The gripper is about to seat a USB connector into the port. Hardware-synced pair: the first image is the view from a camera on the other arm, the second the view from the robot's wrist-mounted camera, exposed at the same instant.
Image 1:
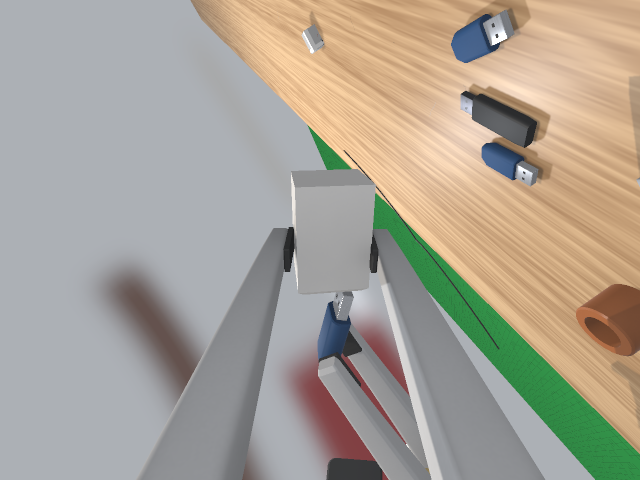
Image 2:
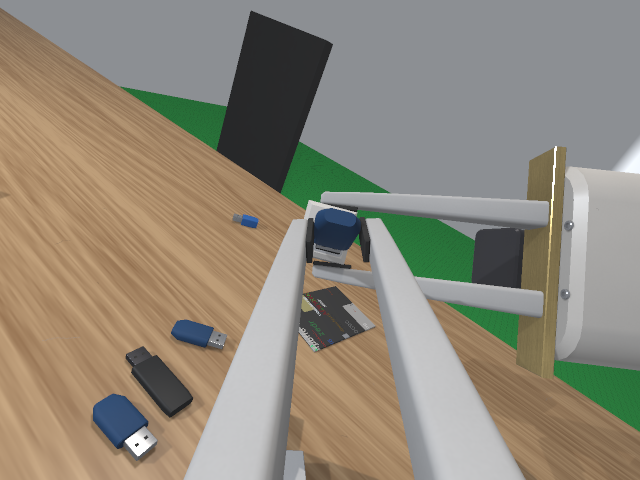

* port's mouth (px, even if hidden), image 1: (346, 281)
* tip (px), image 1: (346, 288)
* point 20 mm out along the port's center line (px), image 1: (345, 320)
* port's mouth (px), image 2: (328, 246)
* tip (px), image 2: (328, 246)
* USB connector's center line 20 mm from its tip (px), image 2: (333, 233)
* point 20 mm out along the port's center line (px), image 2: (330, 244)
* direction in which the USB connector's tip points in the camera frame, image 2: [-0.08, 0.29, 0.95]
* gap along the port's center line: 3.5 mm
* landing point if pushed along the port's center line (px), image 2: (328, 246)
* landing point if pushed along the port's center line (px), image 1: (346, 281)
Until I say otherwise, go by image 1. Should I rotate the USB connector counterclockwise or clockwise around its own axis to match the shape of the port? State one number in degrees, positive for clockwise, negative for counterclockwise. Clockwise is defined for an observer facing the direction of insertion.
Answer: 2
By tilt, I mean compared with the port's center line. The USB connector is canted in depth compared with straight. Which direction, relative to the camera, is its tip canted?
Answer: Away from the camera
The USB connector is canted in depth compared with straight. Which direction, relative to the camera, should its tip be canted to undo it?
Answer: Toward the camera
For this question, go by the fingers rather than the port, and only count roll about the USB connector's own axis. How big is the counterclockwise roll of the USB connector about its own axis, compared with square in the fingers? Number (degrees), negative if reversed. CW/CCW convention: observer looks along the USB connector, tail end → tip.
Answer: -13
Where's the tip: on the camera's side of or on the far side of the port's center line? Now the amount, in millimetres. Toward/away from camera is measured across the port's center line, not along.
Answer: 0.0 mm
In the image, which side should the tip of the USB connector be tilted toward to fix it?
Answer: Left
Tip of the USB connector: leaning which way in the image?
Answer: Right
